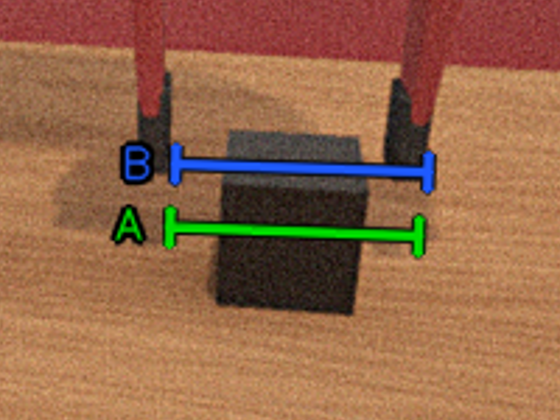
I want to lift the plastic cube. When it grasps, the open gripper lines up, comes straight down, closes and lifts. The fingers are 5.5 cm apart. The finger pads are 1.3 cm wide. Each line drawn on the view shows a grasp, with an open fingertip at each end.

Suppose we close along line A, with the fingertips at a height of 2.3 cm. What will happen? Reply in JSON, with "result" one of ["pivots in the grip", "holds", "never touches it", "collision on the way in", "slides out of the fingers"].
{"result": "holds"}
